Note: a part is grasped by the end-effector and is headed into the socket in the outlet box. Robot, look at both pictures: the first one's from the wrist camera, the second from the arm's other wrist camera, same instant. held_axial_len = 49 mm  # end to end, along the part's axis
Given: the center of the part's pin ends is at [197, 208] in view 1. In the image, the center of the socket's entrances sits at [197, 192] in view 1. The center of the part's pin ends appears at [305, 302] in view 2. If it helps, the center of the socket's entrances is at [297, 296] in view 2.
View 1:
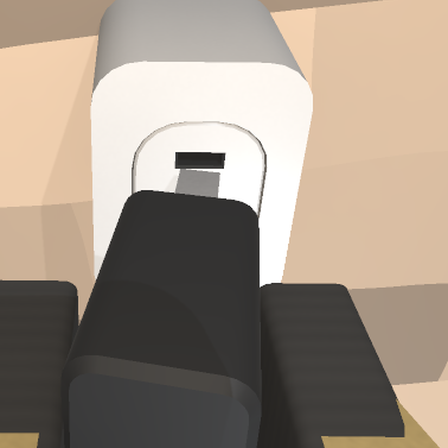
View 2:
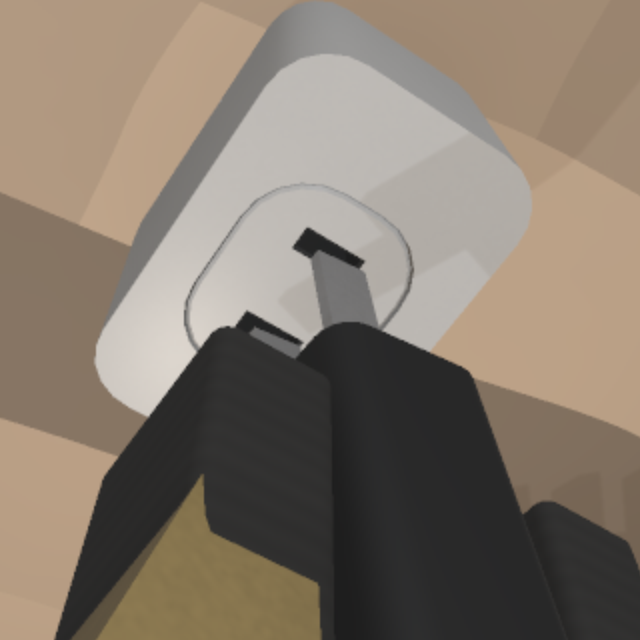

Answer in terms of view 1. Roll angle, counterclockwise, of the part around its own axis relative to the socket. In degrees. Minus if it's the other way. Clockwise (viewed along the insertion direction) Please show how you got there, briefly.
Across its tip, its midline runs from [178, 205] to [216, 210]
Matched to the socket, that would run from [178, 205] to [216, 210]
So it's rolled about 0°
Answer: 0
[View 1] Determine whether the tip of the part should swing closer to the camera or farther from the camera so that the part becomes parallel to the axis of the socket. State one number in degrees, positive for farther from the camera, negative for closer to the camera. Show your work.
If it were straight, the part would be seen about 39° from end-on
It's seen about 31° from end-on
Its tail end leans 39 - 31 = 8° closer to the camera, so its tip points farther from the camera
Answer: -8
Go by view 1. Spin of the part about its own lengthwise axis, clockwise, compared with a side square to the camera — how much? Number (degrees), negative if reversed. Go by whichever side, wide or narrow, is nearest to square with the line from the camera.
-4
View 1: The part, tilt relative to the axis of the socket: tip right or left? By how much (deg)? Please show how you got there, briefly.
Tip at [197, 208]
30 mm back along its center line: [176, 338]
If it were straight, that would be at [221, 365]
The difference has a component of 39.6 px left
At about 8.34 px/mm, that's 39.6 / 8.34 = 4.7 mm
Its tail end leans asin(4.7 / 30) = 9° that way, so its tip points right
Answer: Right, 9°
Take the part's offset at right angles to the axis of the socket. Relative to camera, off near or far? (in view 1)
Far
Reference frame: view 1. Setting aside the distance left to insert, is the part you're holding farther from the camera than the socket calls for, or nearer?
Farther
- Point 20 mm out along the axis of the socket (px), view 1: [211, 281]
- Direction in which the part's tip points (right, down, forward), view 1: [0.19, -0.38, 0.91]
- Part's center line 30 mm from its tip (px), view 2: [343, 537]
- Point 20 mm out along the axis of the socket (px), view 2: [301, 399]
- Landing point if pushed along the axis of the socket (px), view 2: [304, 289]
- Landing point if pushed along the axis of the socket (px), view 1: [195, 197]
